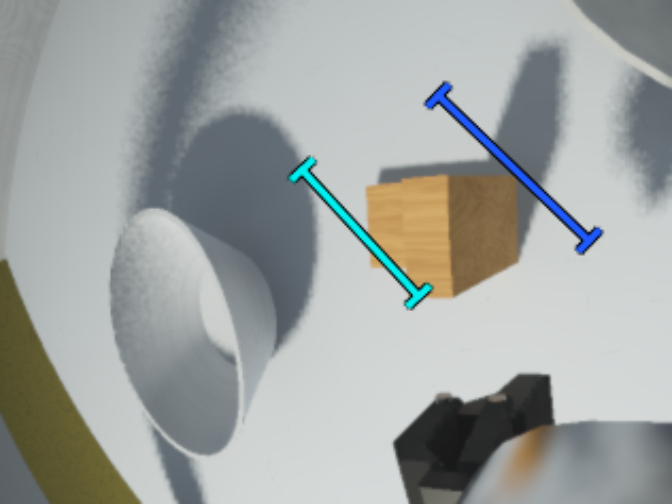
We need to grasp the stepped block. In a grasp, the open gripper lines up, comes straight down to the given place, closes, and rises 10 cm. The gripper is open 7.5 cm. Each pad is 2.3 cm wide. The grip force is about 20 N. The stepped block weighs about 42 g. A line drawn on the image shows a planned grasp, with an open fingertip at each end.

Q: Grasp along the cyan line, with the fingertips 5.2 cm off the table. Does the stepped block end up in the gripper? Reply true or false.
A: false
